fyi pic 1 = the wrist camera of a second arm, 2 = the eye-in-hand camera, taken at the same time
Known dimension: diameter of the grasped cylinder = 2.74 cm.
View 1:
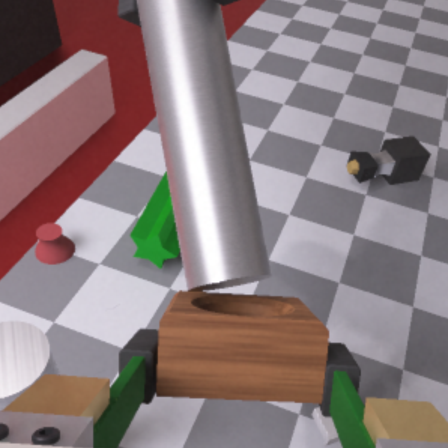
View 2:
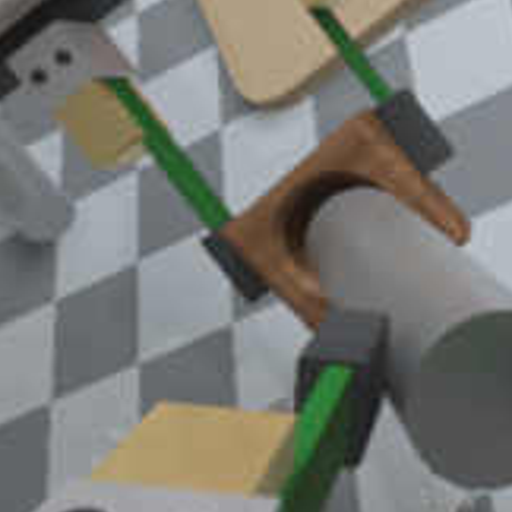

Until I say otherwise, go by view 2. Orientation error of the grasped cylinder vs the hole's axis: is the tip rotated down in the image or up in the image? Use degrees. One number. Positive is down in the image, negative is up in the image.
-2
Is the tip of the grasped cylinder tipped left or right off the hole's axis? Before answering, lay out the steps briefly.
Tip at (362, 243)
50 mm back along its center line: (410, 298)
If it were straight, that would be at (322, 295)
The difference has a component of 85.7 px right
At about 5.16 px/mm, that's 85.7 / 5.16 = 16.6 mm
Its back end leans asin(16.6 / 50) = 19° that way, so its tip points left
Final answer: Left
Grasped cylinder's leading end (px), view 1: (229, 283)
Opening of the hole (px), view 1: (243, 304)
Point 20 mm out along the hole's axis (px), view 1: (247, 241)
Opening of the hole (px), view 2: (339, 235)
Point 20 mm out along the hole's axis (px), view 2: (323, 252)
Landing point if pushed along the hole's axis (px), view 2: (366, 239)
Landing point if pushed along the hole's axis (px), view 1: (228, 301)
